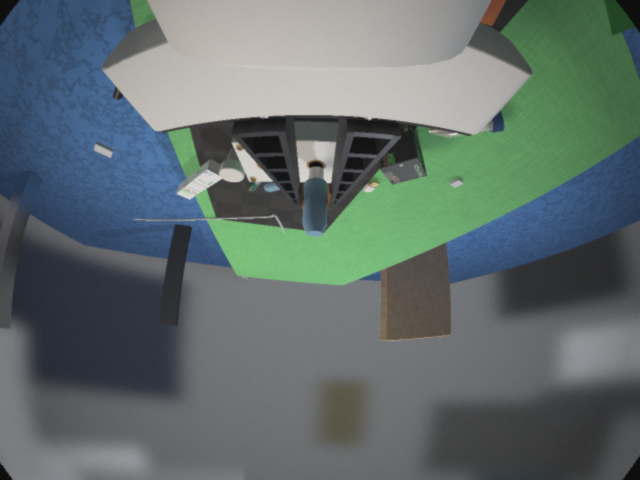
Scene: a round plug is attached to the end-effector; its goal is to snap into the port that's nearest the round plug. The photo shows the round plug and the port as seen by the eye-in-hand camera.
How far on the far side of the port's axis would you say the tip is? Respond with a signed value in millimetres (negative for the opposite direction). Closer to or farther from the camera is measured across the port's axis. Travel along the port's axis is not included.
0.5

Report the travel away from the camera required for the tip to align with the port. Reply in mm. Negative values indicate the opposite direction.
-0.5

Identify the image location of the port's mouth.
[316, 165]

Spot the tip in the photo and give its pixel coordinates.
[316, 169]

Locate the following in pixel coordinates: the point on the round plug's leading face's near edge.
[316, 166]

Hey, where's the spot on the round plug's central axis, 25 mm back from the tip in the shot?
[315, 196]

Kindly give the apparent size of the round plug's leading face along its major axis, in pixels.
10

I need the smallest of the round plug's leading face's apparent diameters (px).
6

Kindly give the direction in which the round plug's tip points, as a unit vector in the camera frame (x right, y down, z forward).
[0.02, -0.95, 0.30]

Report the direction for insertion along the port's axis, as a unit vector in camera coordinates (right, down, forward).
[0.05, -0.95, 0.30]

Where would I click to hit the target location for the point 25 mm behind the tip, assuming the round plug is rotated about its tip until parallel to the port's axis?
[314, 196]

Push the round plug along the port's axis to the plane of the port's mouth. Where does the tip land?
[316, 166]
